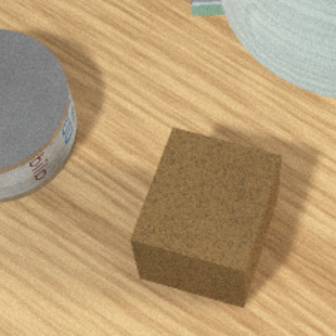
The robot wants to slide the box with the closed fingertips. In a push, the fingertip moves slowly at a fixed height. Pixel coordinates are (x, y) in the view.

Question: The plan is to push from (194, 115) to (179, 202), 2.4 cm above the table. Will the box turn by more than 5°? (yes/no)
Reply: yes
